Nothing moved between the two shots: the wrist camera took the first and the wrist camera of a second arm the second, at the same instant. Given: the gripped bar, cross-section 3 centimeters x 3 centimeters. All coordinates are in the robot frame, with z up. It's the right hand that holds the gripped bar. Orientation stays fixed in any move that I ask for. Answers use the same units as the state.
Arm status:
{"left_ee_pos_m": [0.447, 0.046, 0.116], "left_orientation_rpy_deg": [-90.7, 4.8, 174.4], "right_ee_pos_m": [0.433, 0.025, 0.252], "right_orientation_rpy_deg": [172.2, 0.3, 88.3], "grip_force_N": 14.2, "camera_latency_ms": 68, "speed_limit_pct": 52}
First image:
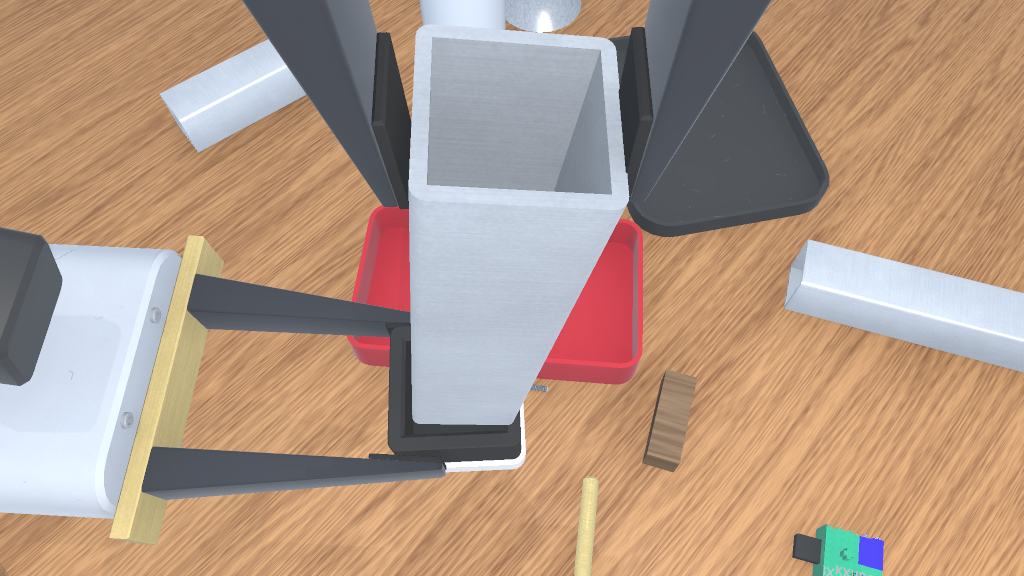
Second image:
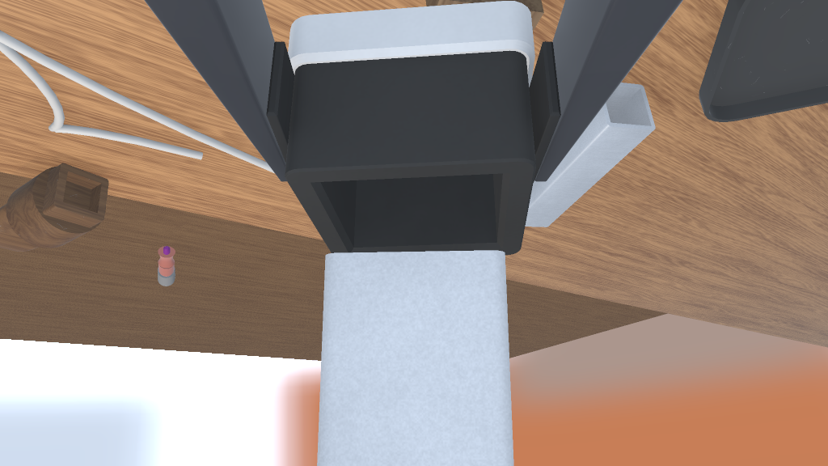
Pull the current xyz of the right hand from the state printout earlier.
[0.433, 0.025, 0.252]

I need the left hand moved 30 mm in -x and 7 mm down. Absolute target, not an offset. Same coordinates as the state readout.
[0.417, 0.046, 0.109]
